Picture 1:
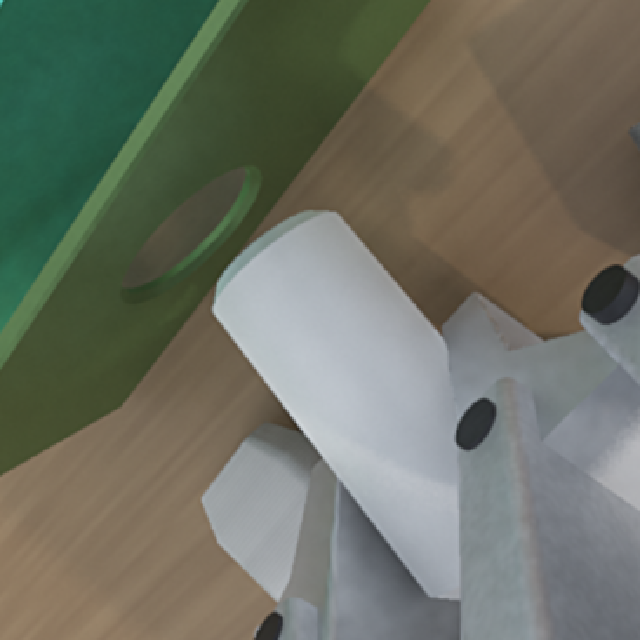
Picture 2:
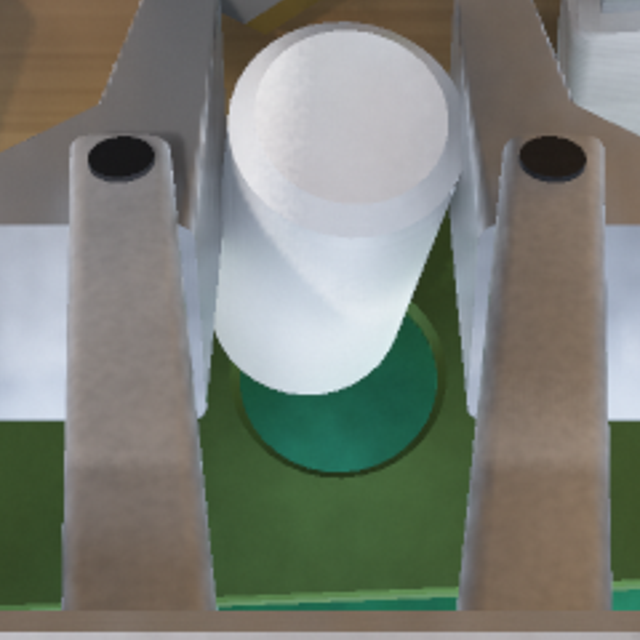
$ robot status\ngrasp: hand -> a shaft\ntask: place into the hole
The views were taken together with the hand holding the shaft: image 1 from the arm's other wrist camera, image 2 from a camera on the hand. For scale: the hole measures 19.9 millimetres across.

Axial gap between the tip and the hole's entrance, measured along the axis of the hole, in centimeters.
0.73 cm
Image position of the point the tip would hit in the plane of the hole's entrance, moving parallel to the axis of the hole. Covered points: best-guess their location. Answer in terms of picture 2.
(305, 338)
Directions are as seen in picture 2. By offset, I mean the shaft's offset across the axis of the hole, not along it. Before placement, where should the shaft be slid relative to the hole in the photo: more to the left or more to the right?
It should be slid more to the right.
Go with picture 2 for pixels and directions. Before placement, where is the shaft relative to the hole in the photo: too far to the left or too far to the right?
It's too far to the left.
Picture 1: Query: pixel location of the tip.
(268, 252)
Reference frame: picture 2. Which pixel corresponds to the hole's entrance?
(338, 372)
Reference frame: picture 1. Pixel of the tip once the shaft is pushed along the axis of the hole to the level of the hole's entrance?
(226, 211)
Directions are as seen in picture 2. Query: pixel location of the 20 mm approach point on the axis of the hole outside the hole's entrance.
(338, 286)
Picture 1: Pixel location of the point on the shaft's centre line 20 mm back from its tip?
(375, 386)
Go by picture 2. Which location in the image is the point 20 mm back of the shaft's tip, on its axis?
(323, 227)
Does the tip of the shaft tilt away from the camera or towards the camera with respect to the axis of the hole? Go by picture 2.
away
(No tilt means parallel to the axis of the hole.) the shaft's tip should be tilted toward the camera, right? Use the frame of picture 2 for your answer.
yes
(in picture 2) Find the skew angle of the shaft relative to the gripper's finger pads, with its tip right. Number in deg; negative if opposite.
-6
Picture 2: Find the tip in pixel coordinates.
(303, 308)
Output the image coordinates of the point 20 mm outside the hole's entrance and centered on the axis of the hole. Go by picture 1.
(316, 355)
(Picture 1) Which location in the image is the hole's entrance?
(194, 236)
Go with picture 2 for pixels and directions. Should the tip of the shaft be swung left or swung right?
It should be swung right.
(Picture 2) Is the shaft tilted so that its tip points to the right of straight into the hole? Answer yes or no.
no
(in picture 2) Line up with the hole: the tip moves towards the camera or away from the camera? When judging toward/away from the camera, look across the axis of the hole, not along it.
towards
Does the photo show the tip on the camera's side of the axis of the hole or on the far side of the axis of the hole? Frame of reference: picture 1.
far side
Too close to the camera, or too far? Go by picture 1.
Too far.
